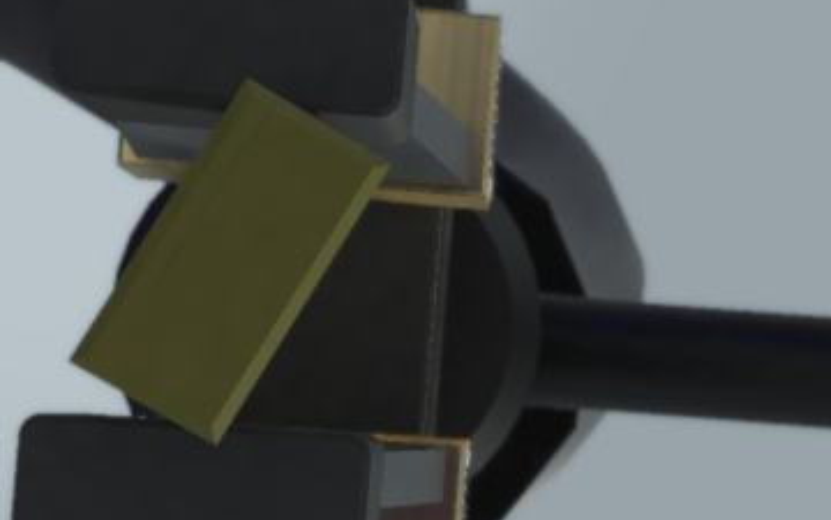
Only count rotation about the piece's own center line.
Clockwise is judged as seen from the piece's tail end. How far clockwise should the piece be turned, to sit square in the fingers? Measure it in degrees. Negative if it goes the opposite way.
26
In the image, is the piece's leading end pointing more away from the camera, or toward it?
toward
